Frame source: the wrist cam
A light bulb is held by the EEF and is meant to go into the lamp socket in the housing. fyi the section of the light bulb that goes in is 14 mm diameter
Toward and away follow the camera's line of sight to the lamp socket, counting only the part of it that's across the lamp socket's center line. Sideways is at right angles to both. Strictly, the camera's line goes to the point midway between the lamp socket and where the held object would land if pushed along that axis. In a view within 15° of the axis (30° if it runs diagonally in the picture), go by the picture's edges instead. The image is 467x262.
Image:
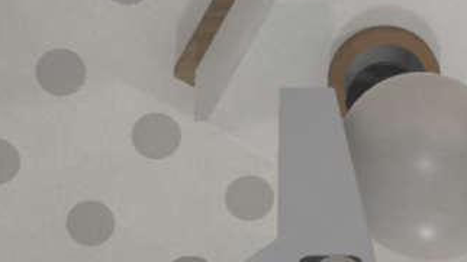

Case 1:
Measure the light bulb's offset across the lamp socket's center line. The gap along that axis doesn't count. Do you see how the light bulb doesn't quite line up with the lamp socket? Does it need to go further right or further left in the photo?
It needs to go further right.
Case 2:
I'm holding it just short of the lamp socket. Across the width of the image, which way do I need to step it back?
To the right.
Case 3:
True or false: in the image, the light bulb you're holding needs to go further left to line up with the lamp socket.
False
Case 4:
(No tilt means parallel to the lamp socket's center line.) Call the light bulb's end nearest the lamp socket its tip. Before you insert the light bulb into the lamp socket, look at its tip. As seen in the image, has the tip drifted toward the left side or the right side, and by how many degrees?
The left side, 3 degrees
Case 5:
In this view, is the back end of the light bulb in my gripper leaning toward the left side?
No
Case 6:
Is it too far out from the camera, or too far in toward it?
Too far in toward the camera, 2.6 mm.
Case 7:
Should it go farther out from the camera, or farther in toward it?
Farther out from the camera, 2.6 mm.
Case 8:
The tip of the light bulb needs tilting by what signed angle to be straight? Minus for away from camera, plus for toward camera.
+4°
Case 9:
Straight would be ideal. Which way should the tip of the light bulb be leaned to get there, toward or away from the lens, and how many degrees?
Toward the lens, 4°
